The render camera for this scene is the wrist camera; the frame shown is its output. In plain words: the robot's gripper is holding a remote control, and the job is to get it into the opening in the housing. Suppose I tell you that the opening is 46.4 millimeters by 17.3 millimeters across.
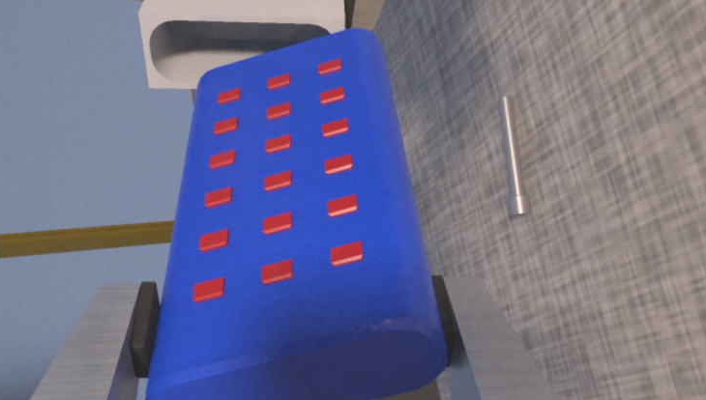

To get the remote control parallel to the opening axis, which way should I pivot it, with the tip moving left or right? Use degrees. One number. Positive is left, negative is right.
-2

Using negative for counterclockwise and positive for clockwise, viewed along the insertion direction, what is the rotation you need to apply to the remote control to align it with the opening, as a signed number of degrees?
+18°

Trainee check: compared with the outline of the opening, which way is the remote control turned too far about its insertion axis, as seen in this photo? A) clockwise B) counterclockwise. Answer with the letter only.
B

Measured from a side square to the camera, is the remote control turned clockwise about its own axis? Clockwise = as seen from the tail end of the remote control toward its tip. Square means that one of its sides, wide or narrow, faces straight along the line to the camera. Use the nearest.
No

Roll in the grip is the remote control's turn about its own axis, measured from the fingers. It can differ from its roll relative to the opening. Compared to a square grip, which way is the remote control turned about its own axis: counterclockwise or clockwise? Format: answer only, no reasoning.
Counterclockwise

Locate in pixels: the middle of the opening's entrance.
[244, 54]

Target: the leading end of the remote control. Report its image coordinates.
[291, 76]

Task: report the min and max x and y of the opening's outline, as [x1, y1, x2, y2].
[149, 20, 337, 85]

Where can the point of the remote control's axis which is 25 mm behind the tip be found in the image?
[292, 133]

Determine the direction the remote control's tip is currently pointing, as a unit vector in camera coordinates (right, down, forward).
[-0.09, -0.64, 0.76]

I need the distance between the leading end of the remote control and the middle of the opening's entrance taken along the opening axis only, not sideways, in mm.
11

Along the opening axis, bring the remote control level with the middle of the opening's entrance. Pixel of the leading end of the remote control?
[293, 54]
